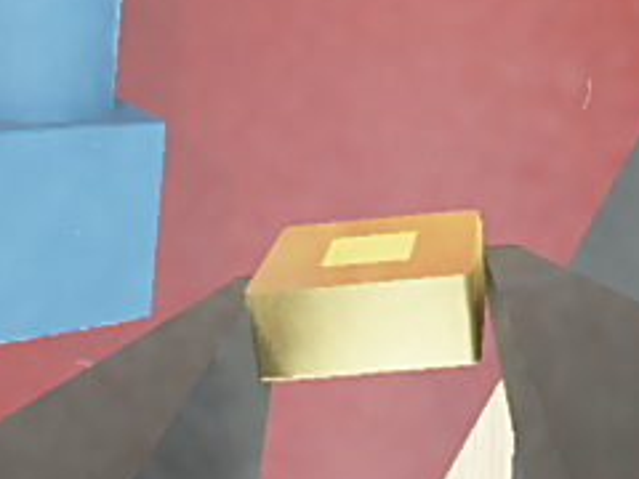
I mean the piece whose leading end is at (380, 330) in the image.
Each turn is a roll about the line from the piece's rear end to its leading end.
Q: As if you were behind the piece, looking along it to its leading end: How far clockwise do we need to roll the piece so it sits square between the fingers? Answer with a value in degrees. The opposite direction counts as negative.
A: -6

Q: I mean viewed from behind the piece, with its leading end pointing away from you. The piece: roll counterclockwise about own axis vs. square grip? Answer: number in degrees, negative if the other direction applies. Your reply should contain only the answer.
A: -6

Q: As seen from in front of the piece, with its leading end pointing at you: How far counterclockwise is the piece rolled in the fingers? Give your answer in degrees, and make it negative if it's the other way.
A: +6
